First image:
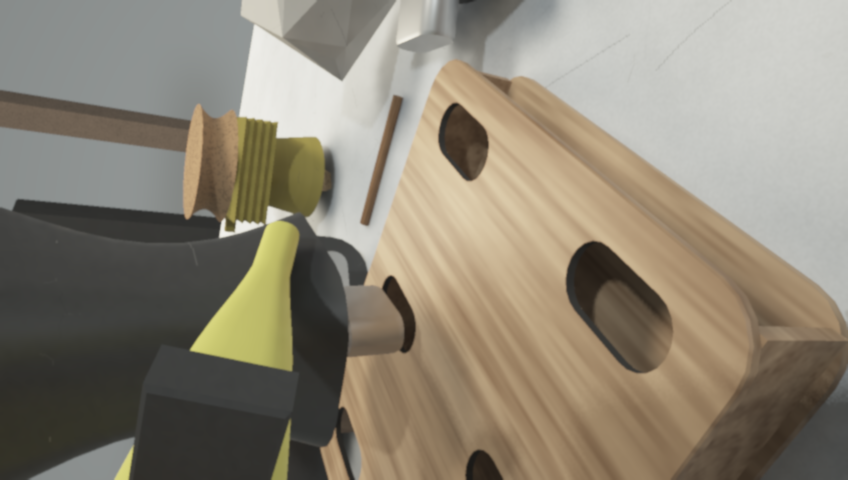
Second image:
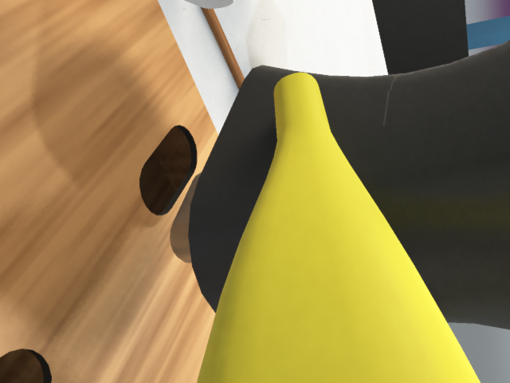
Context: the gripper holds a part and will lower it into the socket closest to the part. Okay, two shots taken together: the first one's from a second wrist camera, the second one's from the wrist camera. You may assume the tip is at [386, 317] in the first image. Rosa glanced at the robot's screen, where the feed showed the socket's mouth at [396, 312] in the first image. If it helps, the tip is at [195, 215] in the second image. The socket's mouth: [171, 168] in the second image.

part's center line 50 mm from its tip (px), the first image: [187, 330]
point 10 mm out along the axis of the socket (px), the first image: [365, 312]
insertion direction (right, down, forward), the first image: [0.88, 0.08, 0.47]
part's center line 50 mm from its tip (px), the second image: [416, 193]
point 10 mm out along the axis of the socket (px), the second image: [205, 165]
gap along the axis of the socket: 8.8 mm
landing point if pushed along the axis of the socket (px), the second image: [164, 216]
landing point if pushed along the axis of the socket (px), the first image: [416, 318]

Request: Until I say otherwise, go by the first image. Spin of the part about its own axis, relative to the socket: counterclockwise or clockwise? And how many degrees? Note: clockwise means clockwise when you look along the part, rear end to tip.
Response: counterclockwise, 8°

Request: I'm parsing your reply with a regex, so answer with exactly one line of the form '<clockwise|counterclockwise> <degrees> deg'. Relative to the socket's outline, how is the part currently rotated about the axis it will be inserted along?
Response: counterclockwise 8 deg

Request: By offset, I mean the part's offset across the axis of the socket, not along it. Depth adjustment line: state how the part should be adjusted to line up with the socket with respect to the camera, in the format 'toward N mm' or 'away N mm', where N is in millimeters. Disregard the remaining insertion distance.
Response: away 12.3 mm

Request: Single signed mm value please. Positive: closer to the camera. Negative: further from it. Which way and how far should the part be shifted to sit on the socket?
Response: -12.3

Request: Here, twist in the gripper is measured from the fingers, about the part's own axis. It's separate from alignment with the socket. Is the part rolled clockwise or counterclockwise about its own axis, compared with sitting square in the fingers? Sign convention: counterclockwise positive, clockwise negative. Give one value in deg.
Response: 8

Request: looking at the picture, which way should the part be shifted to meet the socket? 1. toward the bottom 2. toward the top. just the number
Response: 2

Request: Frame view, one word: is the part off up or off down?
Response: down

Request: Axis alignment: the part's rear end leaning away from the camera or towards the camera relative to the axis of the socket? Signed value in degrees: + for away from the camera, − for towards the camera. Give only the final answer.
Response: 2

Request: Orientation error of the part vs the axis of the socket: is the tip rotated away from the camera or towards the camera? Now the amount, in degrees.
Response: towards, 2°

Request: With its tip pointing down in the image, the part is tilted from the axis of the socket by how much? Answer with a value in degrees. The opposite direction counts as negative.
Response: -5

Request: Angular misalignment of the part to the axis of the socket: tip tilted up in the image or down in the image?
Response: up

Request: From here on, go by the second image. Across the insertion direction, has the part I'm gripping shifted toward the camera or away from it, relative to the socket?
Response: It has shifted toward the camera.
